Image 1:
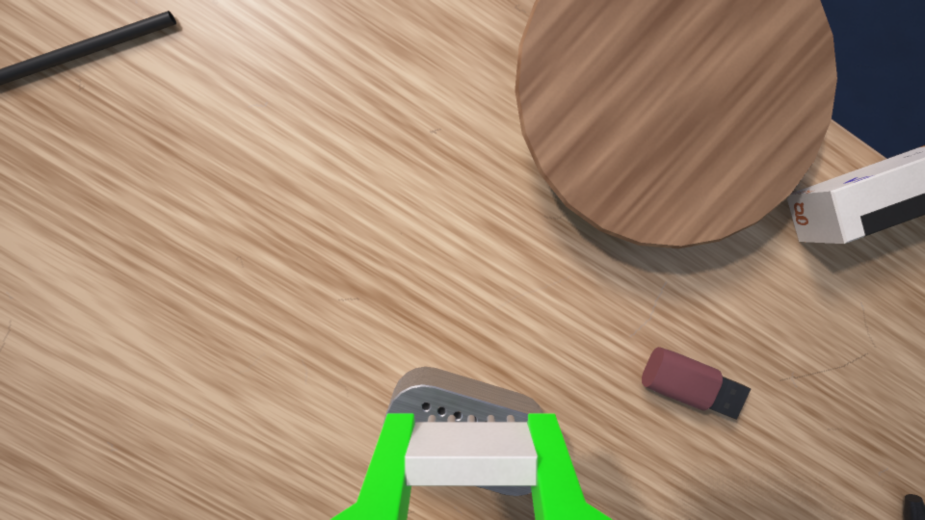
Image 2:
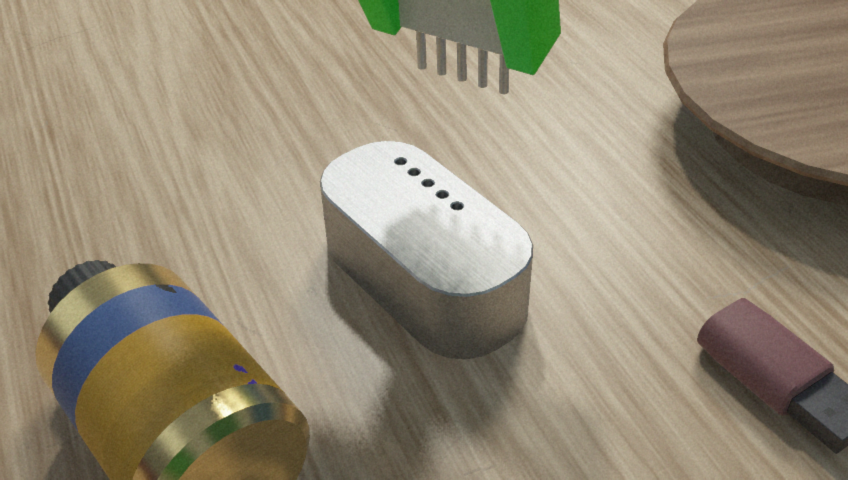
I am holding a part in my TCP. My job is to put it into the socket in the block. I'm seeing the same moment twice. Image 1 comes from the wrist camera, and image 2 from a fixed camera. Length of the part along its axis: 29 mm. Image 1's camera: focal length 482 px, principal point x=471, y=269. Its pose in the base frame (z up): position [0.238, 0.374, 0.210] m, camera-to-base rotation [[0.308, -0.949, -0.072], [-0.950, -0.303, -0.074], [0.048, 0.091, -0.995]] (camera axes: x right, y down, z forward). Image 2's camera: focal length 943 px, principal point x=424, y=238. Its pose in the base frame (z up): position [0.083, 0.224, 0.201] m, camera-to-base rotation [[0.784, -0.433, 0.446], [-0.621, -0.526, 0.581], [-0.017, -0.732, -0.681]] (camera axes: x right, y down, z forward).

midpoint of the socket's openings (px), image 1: x=457, y=415
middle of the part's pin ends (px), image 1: x=471, y=418
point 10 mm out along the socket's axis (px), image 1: x=457, y=429
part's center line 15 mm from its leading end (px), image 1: x=471, y=442
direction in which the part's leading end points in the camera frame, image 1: [0.00, -0.06, 1.00]
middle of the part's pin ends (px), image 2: x=462, y=79
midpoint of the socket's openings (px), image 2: x=428, y=182
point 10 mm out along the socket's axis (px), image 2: x=427, y=147
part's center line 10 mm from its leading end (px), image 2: x=461, y=36
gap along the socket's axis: 24 mm
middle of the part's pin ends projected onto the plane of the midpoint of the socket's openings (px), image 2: x=461, y=166
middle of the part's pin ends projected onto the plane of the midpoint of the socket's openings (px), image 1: x=467, y=388
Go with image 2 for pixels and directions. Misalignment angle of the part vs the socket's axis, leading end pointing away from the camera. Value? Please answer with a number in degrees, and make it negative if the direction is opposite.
-3.2
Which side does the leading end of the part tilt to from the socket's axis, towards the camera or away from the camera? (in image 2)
towards
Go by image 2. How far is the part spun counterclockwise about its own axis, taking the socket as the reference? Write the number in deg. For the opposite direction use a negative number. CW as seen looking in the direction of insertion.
17.9
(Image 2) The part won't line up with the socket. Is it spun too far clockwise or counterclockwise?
It's spun 17.9° too far counterclockwise.
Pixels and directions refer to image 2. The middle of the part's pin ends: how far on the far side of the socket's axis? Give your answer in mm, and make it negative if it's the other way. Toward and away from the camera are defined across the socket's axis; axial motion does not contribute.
6
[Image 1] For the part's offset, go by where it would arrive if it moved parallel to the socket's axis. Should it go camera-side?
No.
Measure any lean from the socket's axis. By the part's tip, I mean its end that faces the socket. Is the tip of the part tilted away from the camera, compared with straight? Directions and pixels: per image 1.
Yes
